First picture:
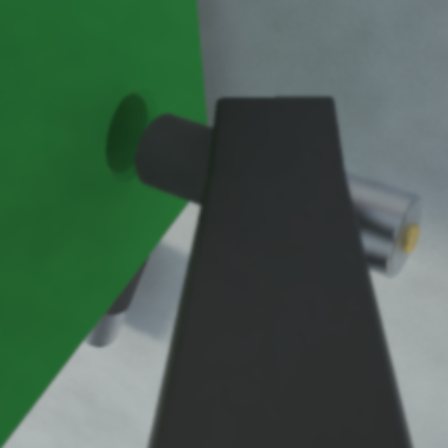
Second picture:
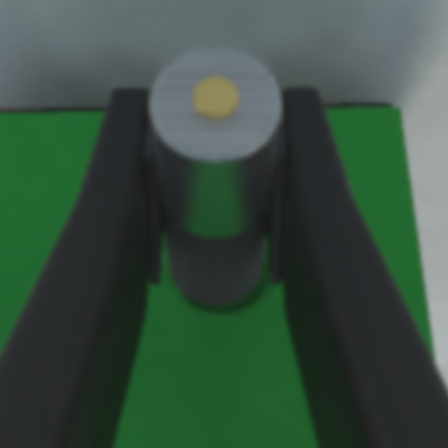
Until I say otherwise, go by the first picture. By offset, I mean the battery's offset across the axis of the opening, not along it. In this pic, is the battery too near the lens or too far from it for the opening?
Too near

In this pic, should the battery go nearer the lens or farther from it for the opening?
Farther

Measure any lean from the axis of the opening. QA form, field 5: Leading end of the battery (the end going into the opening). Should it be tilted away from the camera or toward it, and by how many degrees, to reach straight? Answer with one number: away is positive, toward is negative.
-5°

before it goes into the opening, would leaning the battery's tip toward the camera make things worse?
no

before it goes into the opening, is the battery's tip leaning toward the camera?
no

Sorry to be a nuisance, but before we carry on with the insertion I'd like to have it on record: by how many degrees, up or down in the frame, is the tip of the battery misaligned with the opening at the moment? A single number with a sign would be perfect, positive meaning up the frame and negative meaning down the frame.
+5°

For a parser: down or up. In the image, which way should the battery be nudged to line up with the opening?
up
